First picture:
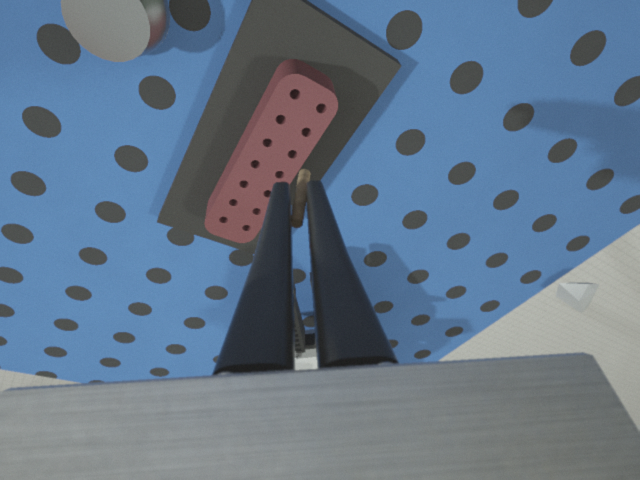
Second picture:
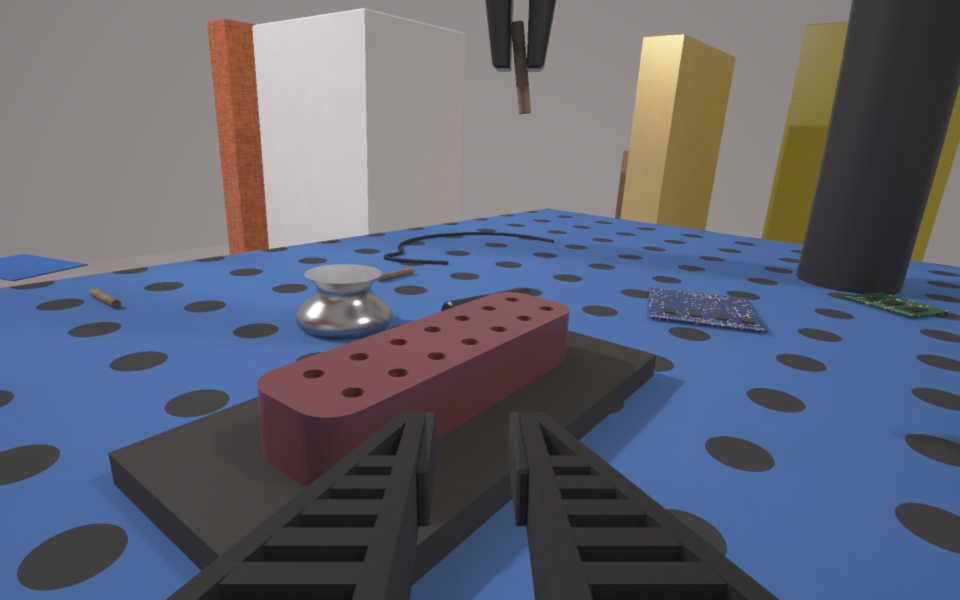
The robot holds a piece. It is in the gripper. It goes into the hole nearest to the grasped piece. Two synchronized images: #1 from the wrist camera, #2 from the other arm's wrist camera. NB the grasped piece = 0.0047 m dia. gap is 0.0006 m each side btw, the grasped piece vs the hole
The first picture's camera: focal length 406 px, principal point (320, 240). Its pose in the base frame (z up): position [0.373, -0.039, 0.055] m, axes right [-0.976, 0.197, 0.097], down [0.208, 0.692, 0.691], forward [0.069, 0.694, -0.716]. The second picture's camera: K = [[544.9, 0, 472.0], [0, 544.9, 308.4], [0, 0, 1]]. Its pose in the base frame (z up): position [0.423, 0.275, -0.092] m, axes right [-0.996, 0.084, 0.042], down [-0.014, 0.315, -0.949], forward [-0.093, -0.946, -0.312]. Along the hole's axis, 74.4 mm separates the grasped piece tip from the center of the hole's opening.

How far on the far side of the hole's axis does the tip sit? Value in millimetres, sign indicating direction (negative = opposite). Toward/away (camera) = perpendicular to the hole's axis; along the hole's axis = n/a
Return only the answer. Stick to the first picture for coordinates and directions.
0
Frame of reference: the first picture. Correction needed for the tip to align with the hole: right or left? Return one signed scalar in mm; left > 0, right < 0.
0
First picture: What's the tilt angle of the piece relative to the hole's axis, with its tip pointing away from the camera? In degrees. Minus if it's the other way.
+1
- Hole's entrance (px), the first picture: (295, 94)
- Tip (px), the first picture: (304, 173)
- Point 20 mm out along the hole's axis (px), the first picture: (297, 111)
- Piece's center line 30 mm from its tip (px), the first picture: (296, 220)
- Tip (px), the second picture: (525, 113)
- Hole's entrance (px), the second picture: (512, 299)
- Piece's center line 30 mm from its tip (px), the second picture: (517, 27)
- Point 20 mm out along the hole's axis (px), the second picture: (515, 253)
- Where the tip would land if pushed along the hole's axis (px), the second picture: (512, 299)
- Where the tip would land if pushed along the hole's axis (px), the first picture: (295, 95)
